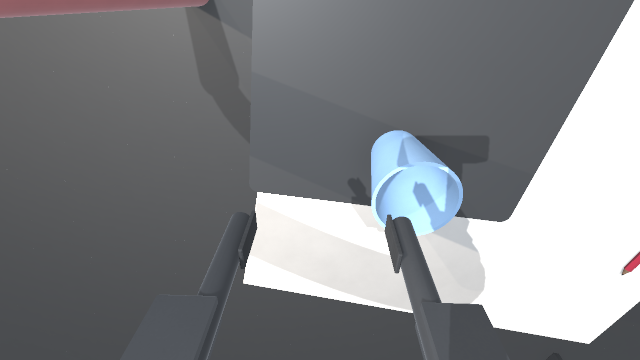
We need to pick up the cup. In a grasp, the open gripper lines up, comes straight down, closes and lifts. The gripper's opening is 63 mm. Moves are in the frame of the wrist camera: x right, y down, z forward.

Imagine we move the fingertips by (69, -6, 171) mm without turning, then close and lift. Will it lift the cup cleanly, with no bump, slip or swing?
Yes.

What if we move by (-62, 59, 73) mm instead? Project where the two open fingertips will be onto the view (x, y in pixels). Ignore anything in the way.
(191, 286) and (278, 289)

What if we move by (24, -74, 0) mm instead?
(305, 68) and (434, 71)

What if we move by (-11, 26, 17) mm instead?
(242, 263) and (358, 267)

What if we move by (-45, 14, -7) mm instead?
(156, 251) and (291, 254)

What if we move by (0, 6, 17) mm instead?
(263, 225) and (379, 228)

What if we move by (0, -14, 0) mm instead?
(256, 190) and (385, 194)

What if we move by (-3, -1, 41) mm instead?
(264, 209) and (365, 212)
